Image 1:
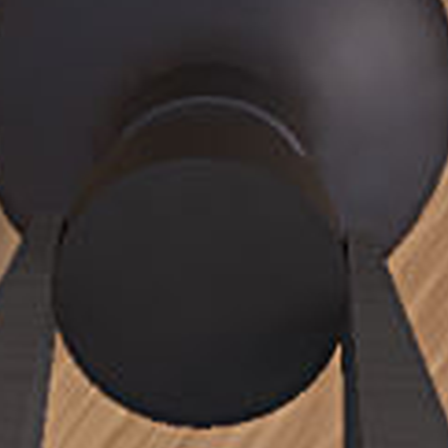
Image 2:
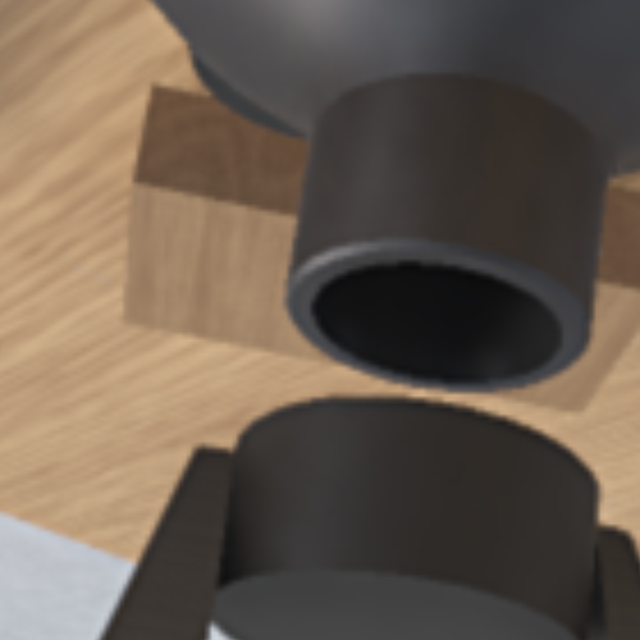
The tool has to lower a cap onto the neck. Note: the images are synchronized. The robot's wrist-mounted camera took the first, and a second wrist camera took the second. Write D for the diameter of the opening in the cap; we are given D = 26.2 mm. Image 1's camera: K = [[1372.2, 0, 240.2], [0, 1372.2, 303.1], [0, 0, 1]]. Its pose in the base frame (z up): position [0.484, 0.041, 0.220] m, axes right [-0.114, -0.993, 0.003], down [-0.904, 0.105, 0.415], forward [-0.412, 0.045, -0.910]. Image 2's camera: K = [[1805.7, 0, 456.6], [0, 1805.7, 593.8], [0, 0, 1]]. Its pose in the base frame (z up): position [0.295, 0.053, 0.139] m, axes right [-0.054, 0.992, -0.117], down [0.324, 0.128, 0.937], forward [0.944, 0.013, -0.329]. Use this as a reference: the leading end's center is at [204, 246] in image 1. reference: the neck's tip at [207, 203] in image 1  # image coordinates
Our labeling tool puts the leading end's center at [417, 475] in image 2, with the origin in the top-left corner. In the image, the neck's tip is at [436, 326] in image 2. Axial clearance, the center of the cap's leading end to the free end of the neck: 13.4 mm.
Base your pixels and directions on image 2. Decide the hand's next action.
It's lined up and straight, so slide it straight on.

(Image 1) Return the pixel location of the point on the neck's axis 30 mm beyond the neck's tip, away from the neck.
[201, 311]

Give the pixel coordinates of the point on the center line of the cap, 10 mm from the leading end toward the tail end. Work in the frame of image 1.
[202, 283]

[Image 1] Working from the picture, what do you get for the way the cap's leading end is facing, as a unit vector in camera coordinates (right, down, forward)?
[0.00, -0.41, 0.91]

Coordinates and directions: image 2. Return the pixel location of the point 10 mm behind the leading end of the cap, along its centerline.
[401, 591]

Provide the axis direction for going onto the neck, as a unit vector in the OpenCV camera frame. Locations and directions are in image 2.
[0.12, -0.94, 0.33]

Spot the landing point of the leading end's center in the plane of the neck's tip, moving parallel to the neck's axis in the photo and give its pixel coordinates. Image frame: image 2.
[437, 326]

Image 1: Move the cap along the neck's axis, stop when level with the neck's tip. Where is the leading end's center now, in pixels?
[206, 203]

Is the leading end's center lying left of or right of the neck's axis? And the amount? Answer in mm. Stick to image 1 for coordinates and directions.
0 mm
